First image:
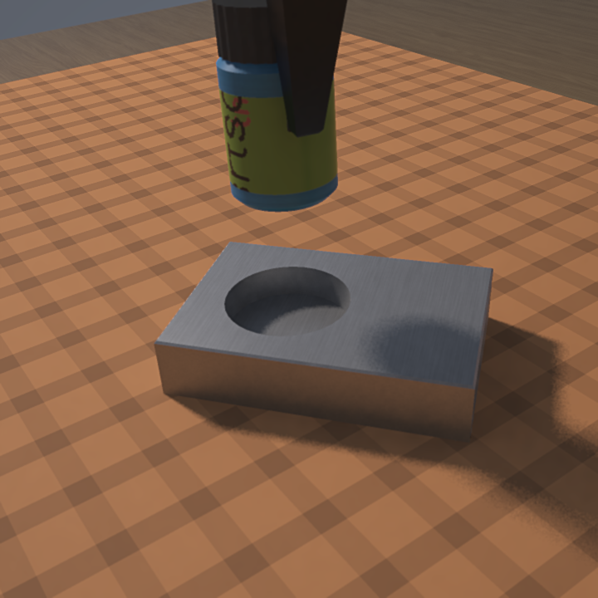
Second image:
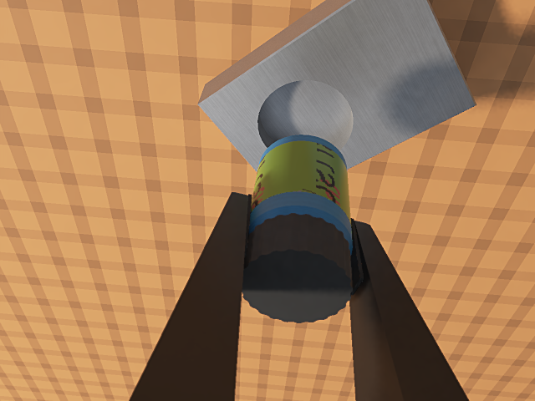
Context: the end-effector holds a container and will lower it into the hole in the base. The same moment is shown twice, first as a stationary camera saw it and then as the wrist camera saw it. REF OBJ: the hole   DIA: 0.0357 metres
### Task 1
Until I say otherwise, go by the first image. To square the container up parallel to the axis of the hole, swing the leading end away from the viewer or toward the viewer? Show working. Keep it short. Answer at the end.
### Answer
If it were straight, the container would be seen about 65° from end-on
It's seen about 67° from end-on
Its tail end leans 67 - 65 = 2° away from the viewer, so its leading end points toward the viewer
So: Away
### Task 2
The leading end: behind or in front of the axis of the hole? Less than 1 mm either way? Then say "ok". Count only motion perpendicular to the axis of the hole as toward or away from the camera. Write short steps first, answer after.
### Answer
The first image: leading end at [285, 192], hole at [287, 299]
The second image: leading end at [302, 169], hole at [304, 124]
Let g be the gap along the axis, d the offset away from the first image's camera, and s the offset to the right in the first image
s ≈ 1.3 mm
In the first image it looks 27.8 mm out along the axis: 0.84 g + 0.55 d = 27.8
In the second image it looks 13.9 mm out along the axis: 0.5 g - 0.54 d - 0.67 s = 13.9
Solving: g = 31.8 mm, d = 2.0 mm
So: Behind
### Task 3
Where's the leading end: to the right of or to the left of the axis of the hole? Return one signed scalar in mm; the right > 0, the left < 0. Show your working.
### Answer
Leading end at [285, 192], hole at [287, 299]
Gap along the axis ≈ 31.8 mm
Pushed straight in, it lands at [291, 294]
Its miss has a component of 4.6 px to the right
Scale that way ≈ 3.53 px/mm
Offset = 4.6 / 3.53 = 1.3 mm
So: 1.3
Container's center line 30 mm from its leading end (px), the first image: [276, 77]
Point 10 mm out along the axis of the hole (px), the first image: [285, 268]
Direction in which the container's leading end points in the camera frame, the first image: [0.06, 0.85, 0.52]
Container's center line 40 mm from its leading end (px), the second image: [296, 262]
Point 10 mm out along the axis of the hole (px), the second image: [305, 139]
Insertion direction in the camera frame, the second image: [0.07, -0.65, 0.76]
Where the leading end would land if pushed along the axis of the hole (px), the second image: [302, 119]
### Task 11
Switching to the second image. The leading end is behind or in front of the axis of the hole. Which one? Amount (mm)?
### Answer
In front, 2.4 mm
